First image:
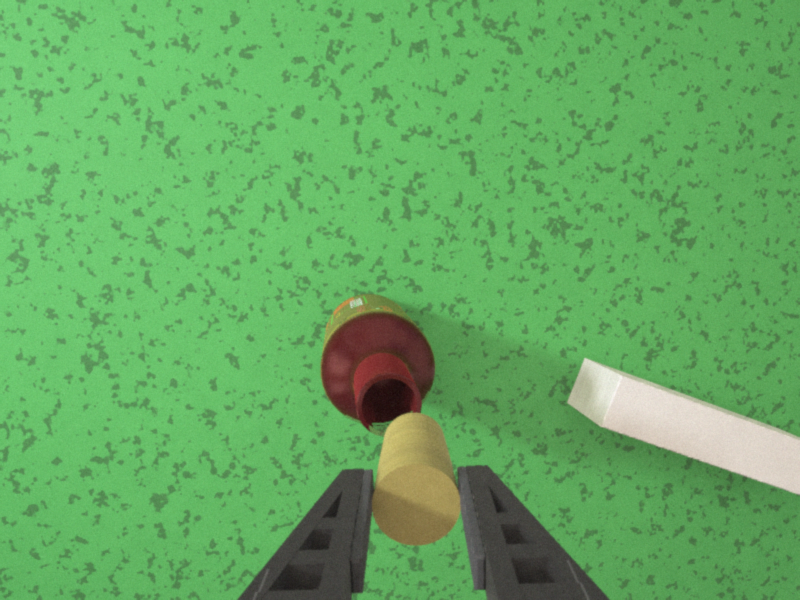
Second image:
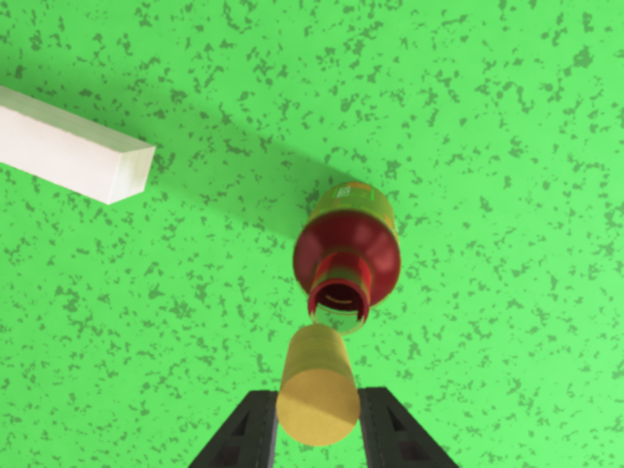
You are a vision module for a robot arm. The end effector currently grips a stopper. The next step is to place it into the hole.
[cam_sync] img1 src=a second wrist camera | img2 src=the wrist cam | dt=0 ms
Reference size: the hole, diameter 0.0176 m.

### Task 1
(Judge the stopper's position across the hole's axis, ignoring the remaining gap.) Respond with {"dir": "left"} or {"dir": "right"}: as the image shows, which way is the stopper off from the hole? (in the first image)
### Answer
{"dir": "right"}
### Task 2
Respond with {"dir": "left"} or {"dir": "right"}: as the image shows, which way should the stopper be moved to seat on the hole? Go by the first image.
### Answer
{"dir": "left"}
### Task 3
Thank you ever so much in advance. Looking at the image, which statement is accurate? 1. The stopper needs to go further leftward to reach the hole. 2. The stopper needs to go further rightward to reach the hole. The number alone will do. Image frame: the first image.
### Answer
1
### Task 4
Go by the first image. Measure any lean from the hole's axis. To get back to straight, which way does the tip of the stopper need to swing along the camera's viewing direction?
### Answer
Away from the camera
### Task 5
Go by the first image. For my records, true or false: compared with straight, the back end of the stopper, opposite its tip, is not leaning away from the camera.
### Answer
False
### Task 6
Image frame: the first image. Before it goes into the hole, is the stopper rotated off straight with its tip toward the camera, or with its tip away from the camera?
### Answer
It's rotated with its tip toward the camera.
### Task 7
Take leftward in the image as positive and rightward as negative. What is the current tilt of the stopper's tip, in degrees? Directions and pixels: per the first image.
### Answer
-7.9°
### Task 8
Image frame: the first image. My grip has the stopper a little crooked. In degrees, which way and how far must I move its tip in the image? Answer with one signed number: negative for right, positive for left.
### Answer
7.9°
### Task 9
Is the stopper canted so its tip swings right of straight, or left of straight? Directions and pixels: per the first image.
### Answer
Right
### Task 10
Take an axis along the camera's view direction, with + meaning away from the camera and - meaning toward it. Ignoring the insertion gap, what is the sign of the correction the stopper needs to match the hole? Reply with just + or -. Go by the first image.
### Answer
-
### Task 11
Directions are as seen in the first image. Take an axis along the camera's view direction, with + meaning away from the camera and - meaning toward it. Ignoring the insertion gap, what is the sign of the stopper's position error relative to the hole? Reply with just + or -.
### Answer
+
